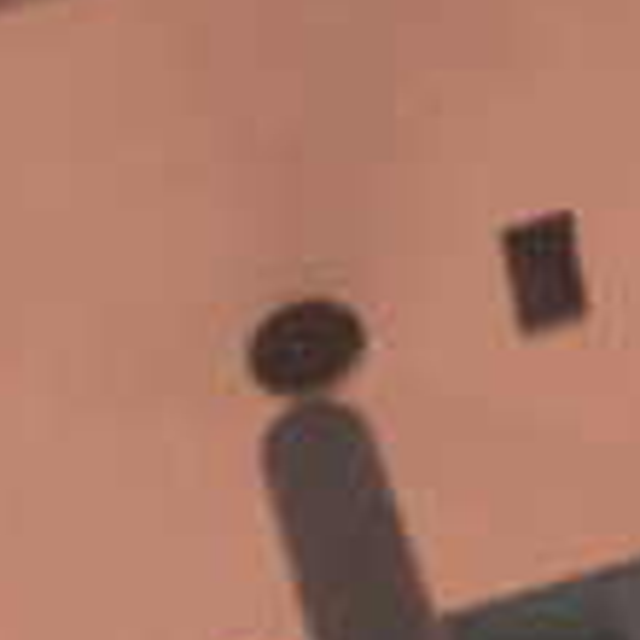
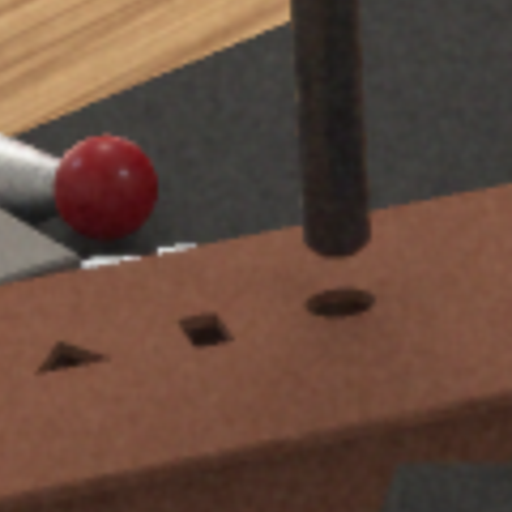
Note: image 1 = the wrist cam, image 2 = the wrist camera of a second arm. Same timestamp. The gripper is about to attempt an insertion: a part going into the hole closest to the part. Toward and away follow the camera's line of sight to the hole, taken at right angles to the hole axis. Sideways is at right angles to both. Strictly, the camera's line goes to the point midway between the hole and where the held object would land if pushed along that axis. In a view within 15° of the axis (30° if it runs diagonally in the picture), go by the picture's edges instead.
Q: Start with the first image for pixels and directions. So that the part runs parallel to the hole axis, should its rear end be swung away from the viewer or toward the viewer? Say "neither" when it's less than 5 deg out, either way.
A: neither
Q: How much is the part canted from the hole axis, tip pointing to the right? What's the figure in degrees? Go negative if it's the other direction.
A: 2
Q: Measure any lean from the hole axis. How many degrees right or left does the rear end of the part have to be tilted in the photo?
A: 2° right.
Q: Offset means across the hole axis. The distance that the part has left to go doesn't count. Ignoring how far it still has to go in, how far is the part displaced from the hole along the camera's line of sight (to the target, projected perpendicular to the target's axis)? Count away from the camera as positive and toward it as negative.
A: +3.3 mm
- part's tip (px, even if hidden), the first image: (312, 438)
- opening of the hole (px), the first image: (306, 351)
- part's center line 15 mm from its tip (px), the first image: (355, 575)
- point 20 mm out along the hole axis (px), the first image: (373, 519)
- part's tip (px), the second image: (337, 250)
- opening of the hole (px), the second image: (340, 302)
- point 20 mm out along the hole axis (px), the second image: (325, 128)
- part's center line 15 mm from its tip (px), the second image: (330, 117)
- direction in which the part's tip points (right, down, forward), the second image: [0.09, 0.90, 0.42]
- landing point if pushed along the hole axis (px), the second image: (341, 289)
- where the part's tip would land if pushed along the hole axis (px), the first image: (299, 402)
